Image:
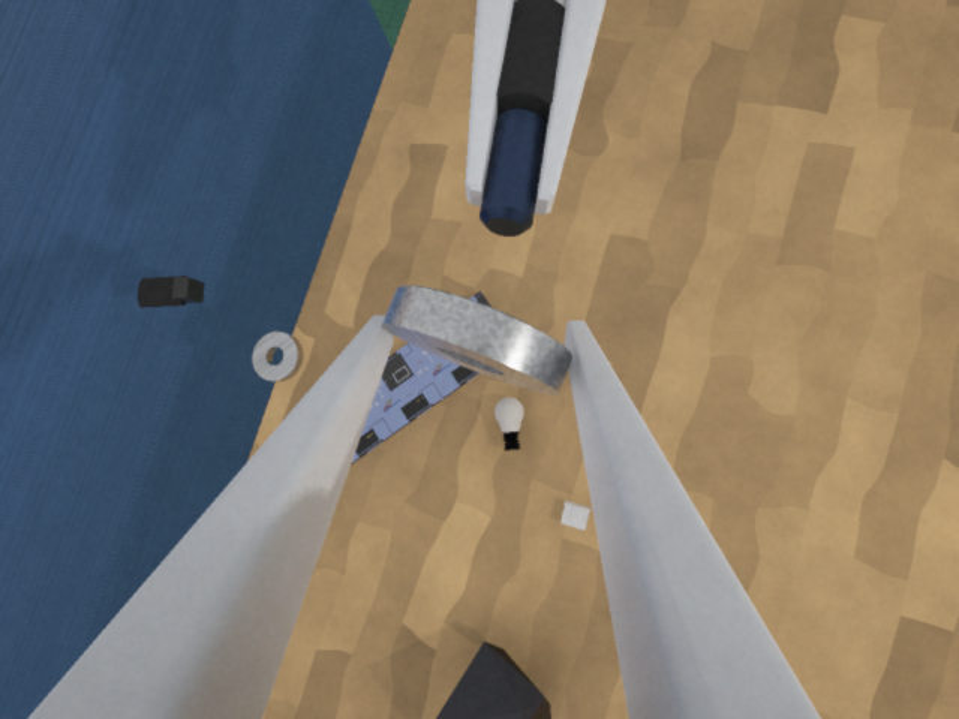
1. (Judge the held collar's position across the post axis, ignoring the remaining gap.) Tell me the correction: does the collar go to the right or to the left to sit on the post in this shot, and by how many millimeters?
To the right, 1.1 millimeters
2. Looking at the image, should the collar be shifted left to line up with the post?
No
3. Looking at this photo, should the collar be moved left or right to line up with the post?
It should be moved right.
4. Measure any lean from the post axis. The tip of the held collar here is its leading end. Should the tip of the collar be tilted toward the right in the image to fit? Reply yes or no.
no
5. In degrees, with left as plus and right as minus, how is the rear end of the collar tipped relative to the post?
+12°
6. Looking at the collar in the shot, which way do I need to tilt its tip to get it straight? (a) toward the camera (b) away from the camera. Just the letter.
b
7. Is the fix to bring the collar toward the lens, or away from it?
Away from the lens, 2.1 mm.
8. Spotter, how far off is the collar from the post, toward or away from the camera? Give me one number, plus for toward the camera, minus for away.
+2.1 mm
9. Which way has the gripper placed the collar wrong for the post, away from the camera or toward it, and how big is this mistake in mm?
Toward the camera, 2.1 mm.
